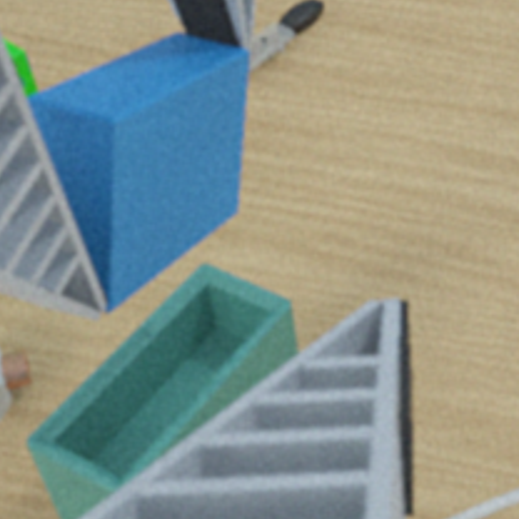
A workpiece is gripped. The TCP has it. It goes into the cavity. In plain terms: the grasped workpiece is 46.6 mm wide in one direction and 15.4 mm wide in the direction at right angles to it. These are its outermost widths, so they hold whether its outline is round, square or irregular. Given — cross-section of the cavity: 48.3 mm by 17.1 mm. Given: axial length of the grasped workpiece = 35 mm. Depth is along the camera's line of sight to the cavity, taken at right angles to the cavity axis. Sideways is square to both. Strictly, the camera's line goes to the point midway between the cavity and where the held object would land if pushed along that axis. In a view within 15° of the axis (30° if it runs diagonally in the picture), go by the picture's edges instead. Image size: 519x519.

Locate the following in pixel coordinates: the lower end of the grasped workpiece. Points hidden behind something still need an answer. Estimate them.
(142, 250)
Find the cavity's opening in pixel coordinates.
(165, 367)
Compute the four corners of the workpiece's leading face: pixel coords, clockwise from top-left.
(33, 291), (169, 197), (233, 215), (109, 313)
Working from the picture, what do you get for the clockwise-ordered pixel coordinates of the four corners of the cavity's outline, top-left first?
(206, 276), (270, 305), (118, 472), (49, 436)
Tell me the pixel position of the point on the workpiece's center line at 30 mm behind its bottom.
(147, 95)
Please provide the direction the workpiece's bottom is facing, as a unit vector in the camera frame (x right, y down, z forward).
[-0.16, 0.88, 0.45]
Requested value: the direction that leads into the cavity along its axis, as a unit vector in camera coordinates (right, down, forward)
[-0.02, 0.69, 0.72]
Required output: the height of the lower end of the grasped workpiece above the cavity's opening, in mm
31.2 mm
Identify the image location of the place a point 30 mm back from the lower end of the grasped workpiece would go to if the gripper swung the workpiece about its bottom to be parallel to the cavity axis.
(107, 122)
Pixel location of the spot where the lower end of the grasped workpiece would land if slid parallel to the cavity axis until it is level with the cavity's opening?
(171, 358)
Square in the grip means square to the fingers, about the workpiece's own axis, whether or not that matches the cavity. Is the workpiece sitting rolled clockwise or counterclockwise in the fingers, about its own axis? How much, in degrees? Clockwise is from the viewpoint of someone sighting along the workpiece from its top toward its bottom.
Clockwise, 1.0°
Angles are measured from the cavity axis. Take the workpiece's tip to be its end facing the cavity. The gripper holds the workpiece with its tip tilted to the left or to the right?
The tip is tilted to the left.
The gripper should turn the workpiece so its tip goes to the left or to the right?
So the tip goes to the right.
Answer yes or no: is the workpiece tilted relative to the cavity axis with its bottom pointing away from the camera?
No
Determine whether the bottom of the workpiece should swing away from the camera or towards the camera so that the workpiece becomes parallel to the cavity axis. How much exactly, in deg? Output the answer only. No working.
Away, 15.0°
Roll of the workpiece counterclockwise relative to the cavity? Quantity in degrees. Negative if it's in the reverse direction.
10.9
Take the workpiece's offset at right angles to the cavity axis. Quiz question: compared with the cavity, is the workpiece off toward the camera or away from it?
Away from it
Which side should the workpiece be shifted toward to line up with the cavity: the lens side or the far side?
the lens side
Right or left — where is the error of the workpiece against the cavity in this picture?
Right
